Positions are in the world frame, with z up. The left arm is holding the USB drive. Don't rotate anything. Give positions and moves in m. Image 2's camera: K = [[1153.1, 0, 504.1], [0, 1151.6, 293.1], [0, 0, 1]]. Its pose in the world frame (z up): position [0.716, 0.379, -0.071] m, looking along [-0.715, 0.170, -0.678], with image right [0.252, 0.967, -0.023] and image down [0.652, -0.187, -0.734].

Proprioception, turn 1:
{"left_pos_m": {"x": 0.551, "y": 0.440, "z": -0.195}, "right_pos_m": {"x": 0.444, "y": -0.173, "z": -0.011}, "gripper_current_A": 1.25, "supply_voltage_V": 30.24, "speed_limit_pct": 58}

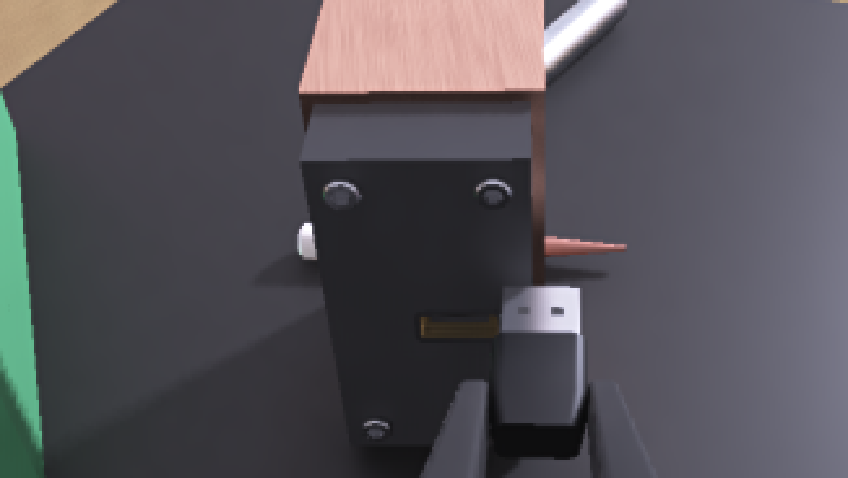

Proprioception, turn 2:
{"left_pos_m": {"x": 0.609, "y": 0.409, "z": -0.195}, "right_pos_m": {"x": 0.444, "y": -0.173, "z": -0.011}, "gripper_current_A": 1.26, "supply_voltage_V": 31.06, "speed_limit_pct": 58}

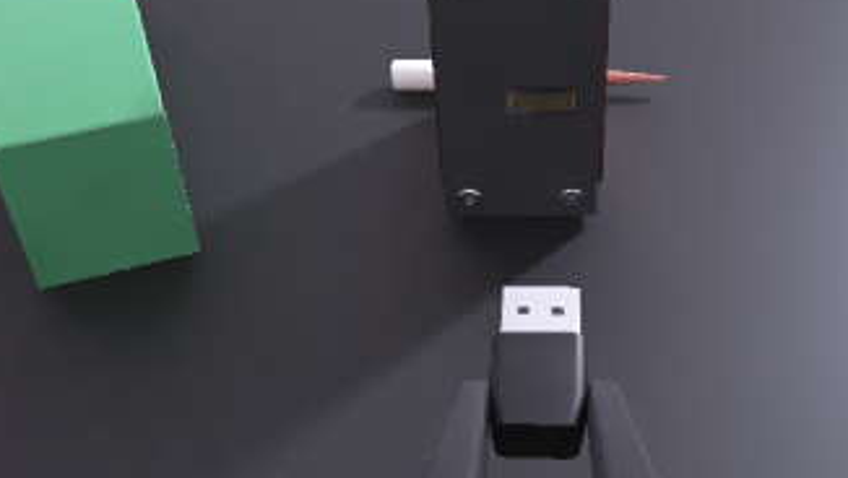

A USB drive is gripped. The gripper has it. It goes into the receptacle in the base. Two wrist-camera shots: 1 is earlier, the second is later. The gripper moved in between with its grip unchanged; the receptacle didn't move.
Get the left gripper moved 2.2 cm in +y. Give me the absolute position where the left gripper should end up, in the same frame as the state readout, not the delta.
{"x": 0.609, "y": 0.431, "z": -0.195}
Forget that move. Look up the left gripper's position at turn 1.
{"x": 0.551, "y": 0.440, "z": -0.195}
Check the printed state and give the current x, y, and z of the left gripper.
{"x": 0.609, "y": 0.409, "z": -0.195}
